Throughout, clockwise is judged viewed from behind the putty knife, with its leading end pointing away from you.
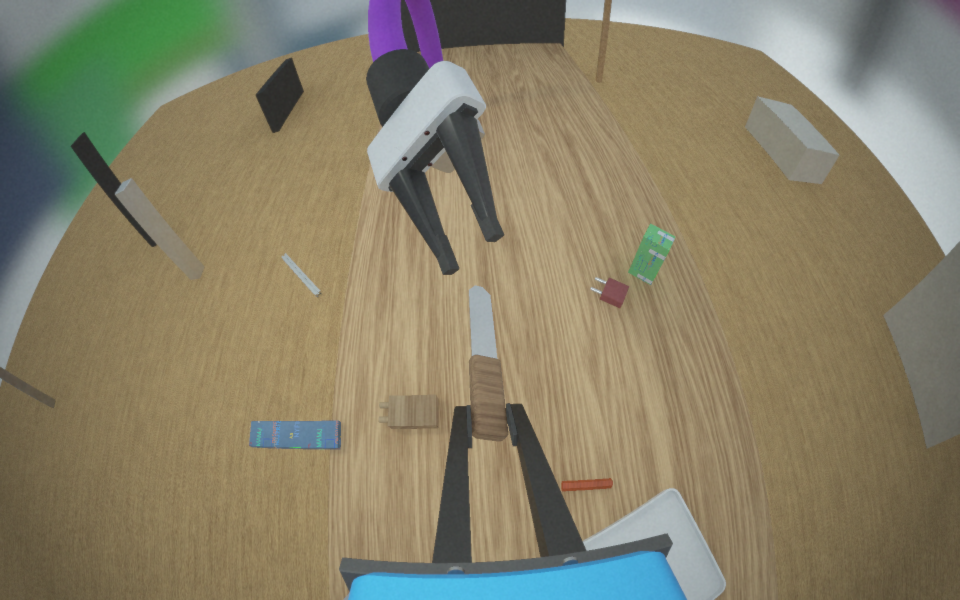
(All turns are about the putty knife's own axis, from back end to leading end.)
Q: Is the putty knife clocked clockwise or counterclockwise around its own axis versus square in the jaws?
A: clockwise
